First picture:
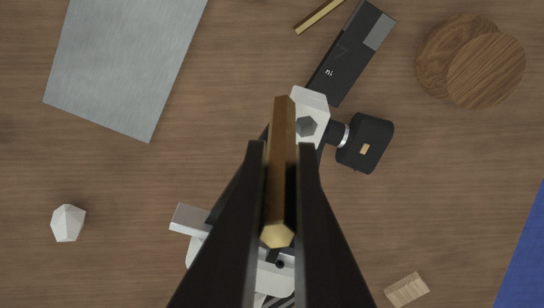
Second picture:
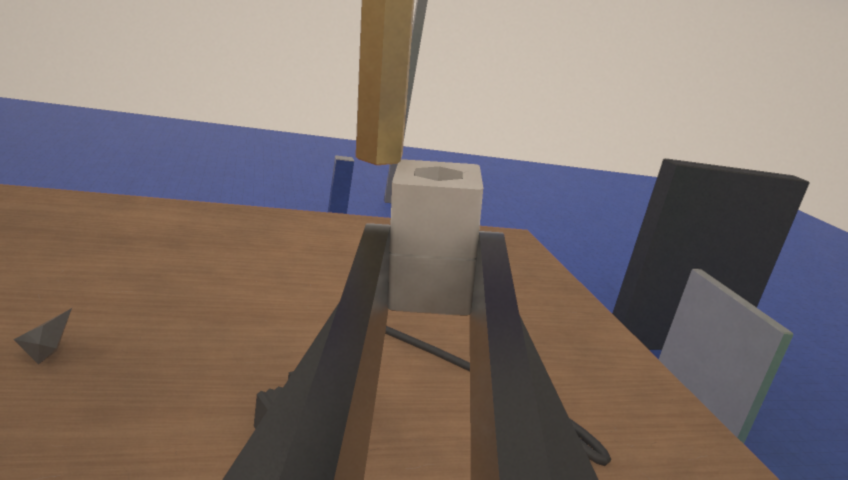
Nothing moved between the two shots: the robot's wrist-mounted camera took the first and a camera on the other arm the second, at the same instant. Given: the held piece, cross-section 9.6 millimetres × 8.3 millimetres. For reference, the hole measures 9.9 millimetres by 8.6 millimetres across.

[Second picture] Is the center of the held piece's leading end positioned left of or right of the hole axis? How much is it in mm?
11 mm left

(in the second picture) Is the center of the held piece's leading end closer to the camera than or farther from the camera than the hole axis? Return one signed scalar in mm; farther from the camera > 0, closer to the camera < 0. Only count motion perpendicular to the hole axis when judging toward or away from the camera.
7

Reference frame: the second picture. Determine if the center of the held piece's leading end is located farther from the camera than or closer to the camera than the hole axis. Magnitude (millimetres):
7 mm farther

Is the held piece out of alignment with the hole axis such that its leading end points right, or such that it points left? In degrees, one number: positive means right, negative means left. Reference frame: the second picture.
-2

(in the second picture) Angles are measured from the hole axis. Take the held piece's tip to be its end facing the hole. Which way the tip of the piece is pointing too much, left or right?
It points too much to the left.

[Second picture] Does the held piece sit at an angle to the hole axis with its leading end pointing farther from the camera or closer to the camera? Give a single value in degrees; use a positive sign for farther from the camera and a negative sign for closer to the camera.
6

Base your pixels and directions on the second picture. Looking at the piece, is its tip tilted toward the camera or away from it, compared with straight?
away

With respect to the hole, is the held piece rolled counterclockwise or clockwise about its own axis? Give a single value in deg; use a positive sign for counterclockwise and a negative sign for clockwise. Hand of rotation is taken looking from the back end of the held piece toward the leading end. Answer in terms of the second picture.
-1
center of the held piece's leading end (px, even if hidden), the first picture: (283, 104)
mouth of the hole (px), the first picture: (305, 126)
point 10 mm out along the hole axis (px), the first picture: (306, 136)
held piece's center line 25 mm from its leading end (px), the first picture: (281, 137)
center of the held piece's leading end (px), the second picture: (379, 157)
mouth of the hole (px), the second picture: (438, 173)
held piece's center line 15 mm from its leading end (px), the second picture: (384, 77)
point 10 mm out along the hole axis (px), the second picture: (442, 117)
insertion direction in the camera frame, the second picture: [-0.06, 0.93, 0.37]
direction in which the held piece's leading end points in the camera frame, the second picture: [-0.09, 0.88, 0.46]
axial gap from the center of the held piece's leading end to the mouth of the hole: 1 mm
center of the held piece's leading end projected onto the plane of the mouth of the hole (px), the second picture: (379, 160)
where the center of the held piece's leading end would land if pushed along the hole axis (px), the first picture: (283, 104)
